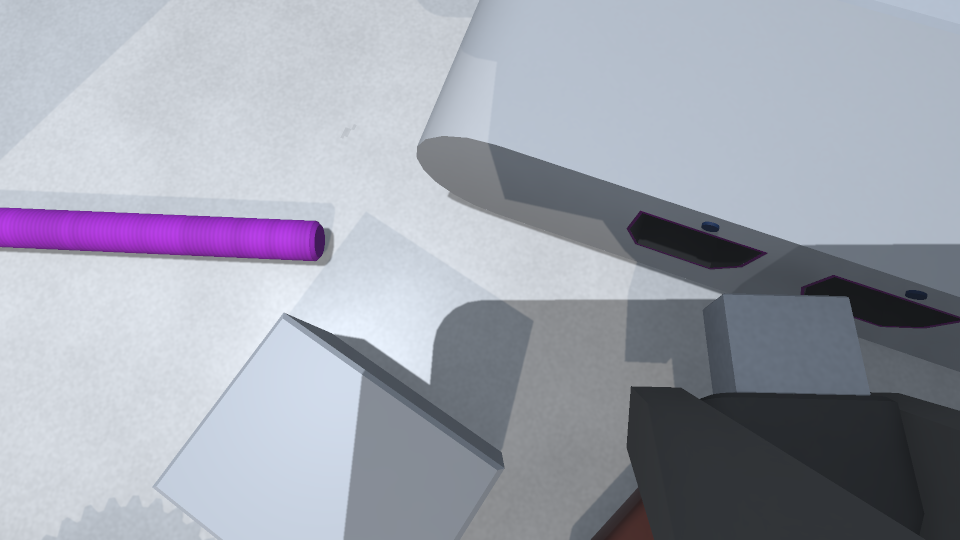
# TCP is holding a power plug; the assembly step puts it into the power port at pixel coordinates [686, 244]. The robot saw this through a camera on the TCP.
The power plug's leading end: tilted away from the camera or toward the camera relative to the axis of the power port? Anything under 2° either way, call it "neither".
neither
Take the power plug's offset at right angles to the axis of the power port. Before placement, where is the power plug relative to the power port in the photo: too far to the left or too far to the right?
It's too far to the right.
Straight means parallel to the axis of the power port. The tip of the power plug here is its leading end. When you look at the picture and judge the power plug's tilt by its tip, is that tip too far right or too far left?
The tip is too far left.
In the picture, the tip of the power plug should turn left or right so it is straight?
right
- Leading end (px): [763, 307]
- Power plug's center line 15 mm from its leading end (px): [784, 430]
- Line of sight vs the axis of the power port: 69°
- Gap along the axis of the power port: 5.3 mm
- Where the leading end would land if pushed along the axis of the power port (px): [773, 268]
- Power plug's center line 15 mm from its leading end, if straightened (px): [734, 422]
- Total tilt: 20°
